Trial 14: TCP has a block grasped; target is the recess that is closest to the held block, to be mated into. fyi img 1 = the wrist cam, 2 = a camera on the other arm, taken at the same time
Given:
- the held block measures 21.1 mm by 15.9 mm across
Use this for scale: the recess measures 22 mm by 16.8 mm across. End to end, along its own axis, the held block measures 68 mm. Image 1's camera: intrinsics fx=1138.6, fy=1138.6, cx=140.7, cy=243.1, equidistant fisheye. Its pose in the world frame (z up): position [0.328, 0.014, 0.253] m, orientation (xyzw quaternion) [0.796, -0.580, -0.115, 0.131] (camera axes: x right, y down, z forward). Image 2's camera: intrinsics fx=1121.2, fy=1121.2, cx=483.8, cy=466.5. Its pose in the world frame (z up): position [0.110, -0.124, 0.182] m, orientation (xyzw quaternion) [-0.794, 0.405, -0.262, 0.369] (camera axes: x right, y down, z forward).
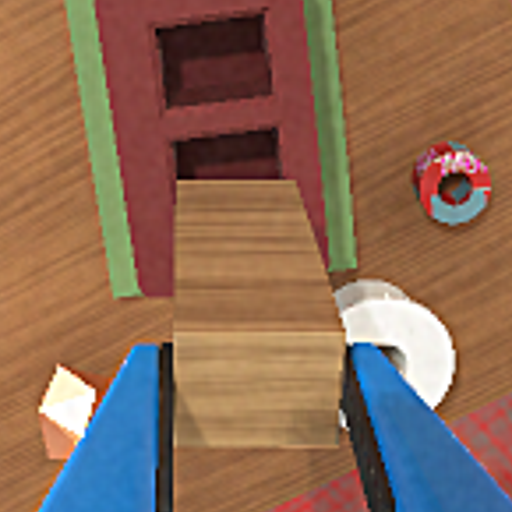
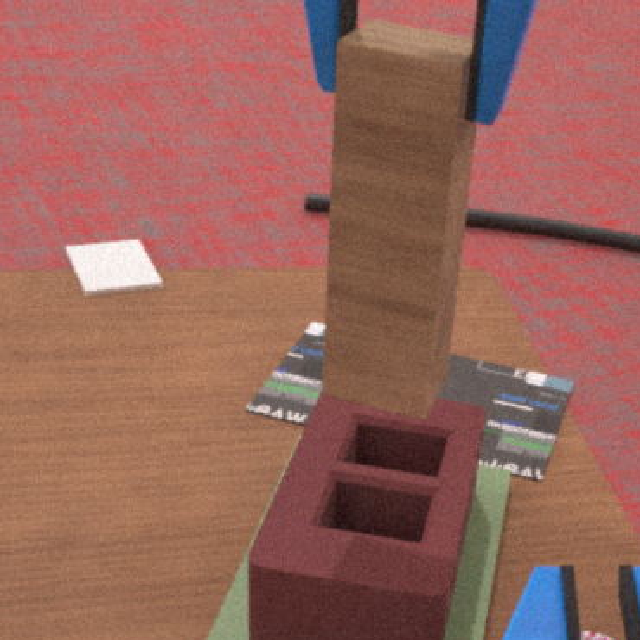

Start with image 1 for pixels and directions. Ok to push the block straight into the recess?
No. Twist the block 7 deg counterclockwise, as seen from its back end. Then push it straight in.
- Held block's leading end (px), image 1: (234, 221)
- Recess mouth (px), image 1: (229, 175)
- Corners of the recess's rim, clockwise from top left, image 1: (170, 142), (278, 129), (287, 207), (181, 220)
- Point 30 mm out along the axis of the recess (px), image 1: (236, 222)
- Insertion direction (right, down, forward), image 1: [0.03, -0.34, 0.94]
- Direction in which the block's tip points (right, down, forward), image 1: [0.03, -0.33, 0.94]
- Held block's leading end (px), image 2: (385, 388)
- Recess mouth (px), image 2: (377, 505)
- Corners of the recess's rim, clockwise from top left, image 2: (336, 474), (433, 491), (421, 538), (318, 521)
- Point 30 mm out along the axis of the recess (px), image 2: (386, 389)
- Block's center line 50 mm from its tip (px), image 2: (405, 146)
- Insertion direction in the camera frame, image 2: [-0.12, 0.80, 0.59]
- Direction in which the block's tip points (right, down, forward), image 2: [-0.12, 0.81, 0.58]
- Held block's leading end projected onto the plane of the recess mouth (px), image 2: (376, 504)
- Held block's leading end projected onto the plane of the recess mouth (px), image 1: (228, 174)
